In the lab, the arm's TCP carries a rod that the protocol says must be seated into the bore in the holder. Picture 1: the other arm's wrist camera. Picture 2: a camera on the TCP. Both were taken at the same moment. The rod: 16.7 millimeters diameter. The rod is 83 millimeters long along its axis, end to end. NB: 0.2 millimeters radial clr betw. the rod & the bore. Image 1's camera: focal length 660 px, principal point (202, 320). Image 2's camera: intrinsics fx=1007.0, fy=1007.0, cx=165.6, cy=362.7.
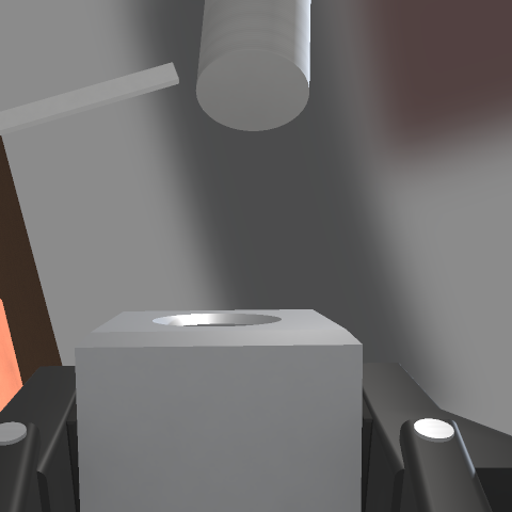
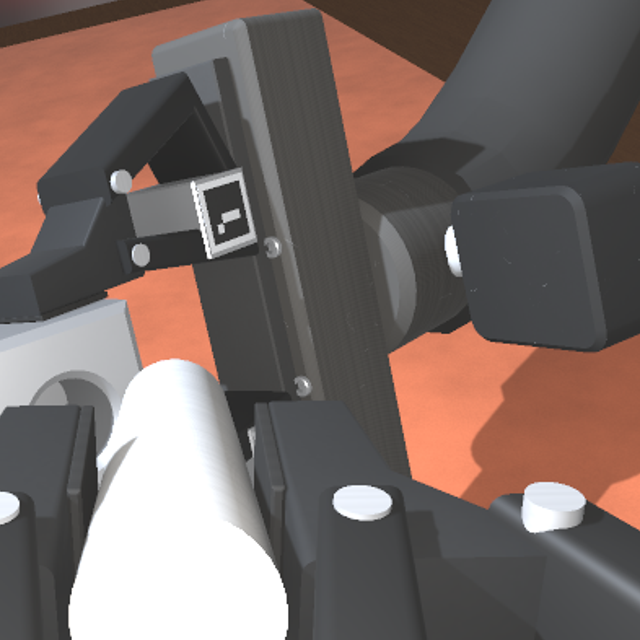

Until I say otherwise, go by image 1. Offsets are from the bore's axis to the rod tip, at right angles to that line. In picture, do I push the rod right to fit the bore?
No

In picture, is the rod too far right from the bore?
Yes

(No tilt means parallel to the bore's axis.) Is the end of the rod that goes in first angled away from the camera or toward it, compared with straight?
toward

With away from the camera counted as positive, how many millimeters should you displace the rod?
3 mm

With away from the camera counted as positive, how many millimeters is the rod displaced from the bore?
-3 mm

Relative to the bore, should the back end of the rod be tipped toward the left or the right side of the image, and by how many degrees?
Toward the left side, 3.6 degrees

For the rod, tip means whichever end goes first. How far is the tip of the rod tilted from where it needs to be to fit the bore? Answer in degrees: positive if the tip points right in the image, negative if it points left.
-3.6°

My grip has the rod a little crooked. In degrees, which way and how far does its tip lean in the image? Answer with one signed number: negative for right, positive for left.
3.6°
